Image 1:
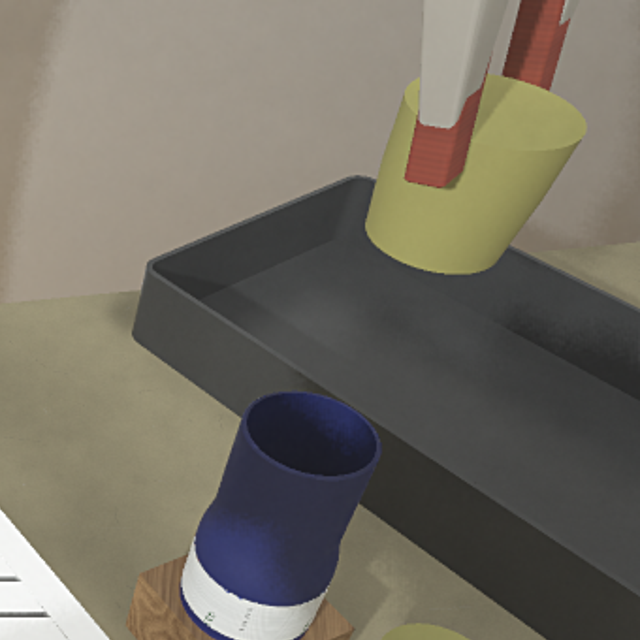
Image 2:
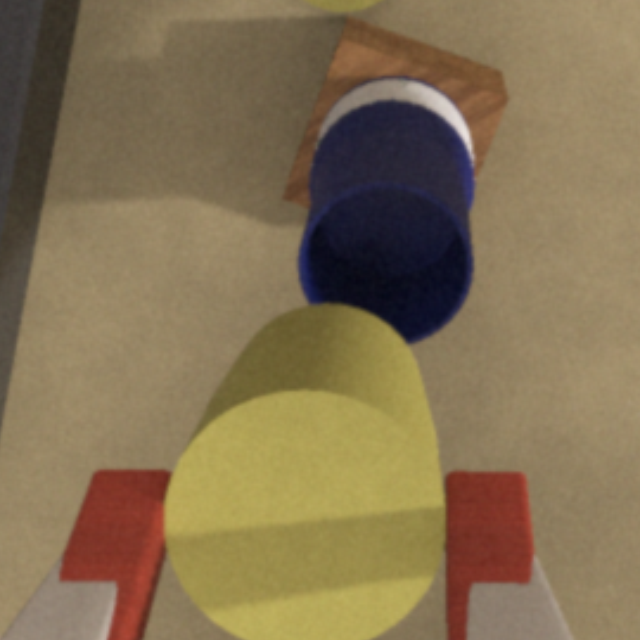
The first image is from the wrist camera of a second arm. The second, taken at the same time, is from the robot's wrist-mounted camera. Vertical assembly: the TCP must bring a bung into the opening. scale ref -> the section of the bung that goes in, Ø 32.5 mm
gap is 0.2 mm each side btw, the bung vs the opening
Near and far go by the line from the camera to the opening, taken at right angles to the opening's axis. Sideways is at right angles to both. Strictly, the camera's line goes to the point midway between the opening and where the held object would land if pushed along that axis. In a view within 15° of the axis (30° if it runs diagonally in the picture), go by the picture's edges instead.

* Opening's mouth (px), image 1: [310, 432]
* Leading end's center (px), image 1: [431, 237]
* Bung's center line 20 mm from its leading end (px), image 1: [469, 158]
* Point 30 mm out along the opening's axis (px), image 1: [346, 343]
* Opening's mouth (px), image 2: [385, 266]
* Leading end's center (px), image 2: [327, 395]
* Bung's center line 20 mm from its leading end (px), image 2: [314, 471]
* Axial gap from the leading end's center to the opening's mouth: 60 mm
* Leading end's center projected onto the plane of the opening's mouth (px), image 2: [351, 233]
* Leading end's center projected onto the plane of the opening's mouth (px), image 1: [347, 432]

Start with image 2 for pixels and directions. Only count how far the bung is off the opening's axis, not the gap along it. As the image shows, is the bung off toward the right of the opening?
No

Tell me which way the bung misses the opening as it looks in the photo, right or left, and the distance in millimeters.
Left, 7 millimeters
